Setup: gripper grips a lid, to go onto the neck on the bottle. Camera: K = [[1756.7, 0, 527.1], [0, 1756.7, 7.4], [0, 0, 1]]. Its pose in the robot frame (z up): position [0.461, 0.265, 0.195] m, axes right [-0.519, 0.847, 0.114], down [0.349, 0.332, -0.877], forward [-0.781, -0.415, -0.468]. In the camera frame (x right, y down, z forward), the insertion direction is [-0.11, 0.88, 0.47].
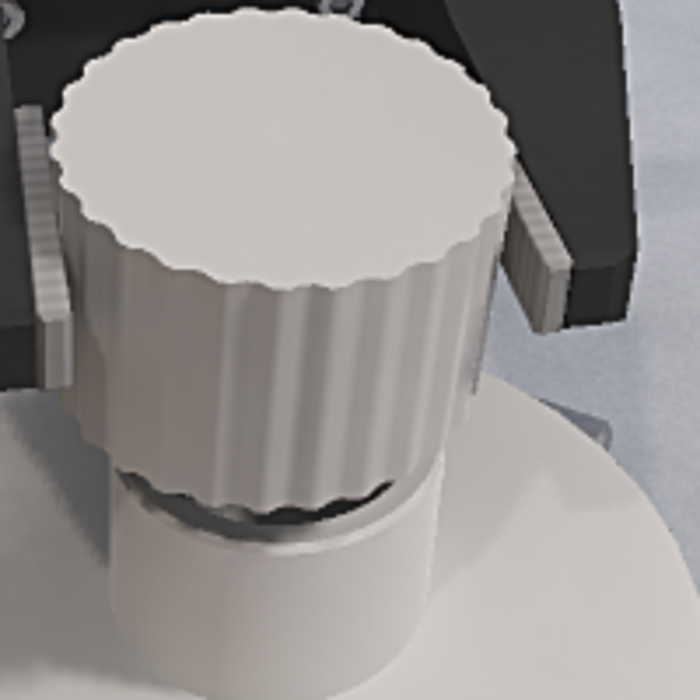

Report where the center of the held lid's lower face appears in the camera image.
(270, 346)

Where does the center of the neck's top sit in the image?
(280, 425)

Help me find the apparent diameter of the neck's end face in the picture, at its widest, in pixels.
321 px

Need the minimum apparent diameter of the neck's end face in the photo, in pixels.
219 px

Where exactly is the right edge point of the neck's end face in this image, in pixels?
(439, 430)

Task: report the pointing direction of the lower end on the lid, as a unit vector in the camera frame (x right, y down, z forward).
[-0.14, 0.84, 0.53]

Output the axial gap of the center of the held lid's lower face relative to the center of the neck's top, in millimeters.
8.4 mm

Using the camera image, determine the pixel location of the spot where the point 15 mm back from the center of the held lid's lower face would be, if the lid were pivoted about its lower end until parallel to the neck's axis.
(279, 180)

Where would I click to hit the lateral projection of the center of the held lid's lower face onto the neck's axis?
(286, 340)

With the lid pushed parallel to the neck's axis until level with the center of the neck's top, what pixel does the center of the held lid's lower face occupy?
(265, 432)

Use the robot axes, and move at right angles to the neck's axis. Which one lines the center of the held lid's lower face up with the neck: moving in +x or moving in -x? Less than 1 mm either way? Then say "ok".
-x

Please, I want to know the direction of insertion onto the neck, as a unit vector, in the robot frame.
[0.00, 0.00, -1.00]

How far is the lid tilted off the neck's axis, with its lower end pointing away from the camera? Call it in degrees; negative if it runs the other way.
4

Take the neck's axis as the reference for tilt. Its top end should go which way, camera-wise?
Away from the camera.

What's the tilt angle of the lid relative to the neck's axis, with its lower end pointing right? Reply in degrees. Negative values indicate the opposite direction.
-1

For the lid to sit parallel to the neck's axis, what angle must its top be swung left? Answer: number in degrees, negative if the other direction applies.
1

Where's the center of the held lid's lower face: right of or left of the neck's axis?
left

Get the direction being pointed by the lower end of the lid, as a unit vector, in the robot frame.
[-0.05, -0.06, -1.00]
